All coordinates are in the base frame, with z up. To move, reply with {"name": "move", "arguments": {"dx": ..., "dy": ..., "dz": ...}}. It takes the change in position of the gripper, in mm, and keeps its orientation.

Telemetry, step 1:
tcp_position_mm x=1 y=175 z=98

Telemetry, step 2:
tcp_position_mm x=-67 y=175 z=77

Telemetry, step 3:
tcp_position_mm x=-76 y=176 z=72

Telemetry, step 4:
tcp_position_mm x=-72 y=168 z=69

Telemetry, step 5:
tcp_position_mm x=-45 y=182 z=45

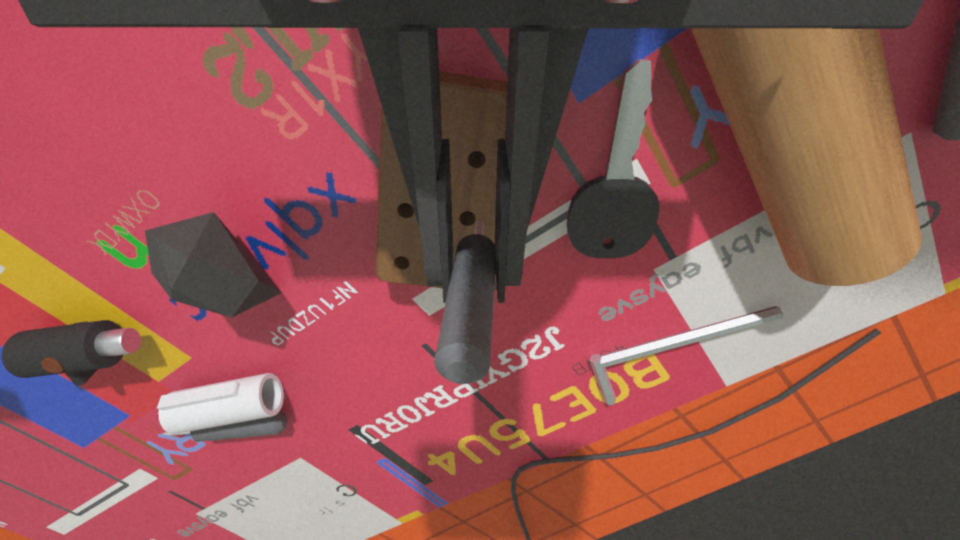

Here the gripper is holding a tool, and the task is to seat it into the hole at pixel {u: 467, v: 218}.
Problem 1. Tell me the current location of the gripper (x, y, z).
x=-45 y=182 z=45
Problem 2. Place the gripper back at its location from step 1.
{"name": "move", "arguments": {"dx": 46, "dy": -7, "dz": 53}}
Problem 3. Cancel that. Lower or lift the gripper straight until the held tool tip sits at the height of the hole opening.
{"name": "move", "arguments": {"dx": 0, "dy": 0, "dz": -11}}
